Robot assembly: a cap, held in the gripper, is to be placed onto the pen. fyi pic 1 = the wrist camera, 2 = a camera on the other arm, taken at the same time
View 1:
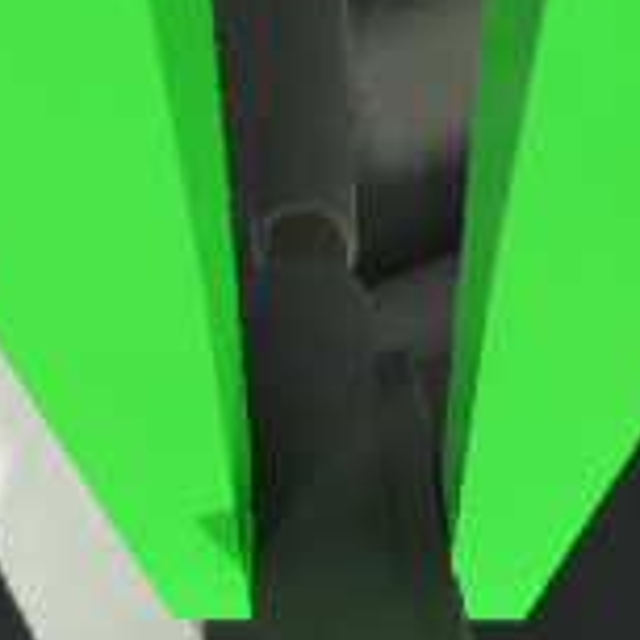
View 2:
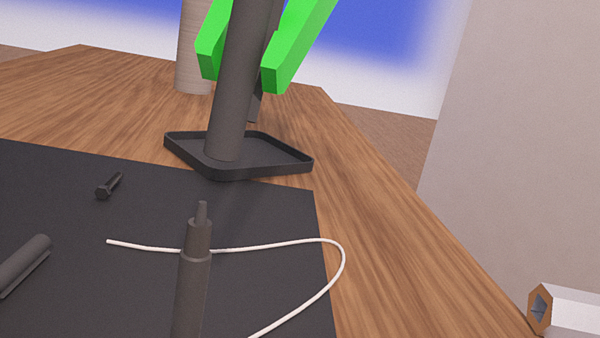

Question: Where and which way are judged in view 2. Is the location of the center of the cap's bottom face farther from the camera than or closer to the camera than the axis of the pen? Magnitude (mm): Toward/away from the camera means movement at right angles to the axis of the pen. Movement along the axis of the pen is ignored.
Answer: farther, 8.3 mm

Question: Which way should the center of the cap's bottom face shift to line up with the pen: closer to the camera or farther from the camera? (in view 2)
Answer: closer

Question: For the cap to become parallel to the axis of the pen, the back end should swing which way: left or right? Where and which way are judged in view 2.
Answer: left

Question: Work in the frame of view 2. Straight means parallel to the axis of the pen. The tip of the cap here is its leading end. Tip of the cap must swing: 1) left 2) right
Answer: 2

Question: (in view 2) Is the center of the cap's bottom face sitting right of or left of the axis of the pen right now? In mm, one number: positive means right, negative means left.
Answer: 2.9

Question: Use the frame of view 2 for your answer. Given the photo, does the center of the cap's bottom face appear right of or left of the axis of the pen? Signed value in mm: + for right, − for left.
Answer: 2.9
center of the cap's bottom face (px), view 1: [302, 313]
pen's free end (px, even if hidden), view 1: [304, 346]
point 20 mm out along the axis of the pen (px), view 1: [305, 496]
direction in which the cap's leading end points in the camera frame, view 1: [-0.08, -0.58, 0.81]
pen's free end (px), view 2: [202, 202]
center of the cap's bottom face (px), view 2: [220, 155]
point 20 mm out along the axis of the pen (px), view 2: [212, 126]
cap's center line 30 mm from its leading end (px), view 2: [245, 41]
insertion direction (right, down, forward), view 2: [-0.19, 0.93, 0.32]
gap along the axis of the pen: 10.3 mm
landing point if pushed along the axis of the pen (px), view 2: [215, 190]
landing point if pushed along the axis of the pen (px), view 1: [301, 241]
